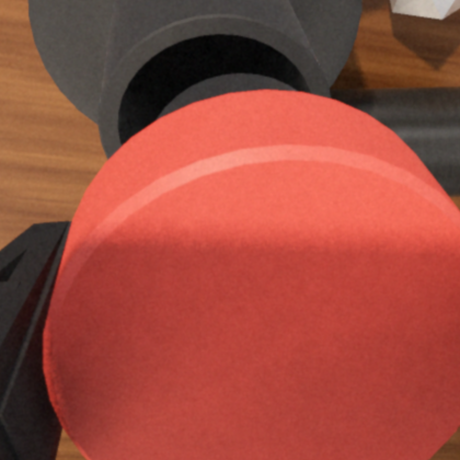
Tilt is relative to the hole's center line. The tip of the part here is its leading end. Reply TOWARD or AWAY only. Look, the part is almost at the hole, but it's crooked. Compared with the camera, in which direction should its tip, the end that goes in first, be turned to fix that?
TOWARD
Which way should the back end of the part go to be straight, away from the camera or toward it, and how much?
Away from the camera, 8.8 degrees.
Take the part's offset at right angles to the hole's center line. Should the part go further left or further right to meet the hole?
left
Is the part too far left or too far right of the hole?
right
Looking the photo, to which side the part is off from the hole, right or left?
Right
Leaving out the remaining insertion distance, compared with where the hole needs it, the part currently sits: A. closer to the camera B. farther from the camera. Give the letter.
B
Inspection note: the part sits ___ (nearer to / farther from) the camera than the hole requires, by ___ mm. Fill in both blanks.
Farther from, 3.1 mm
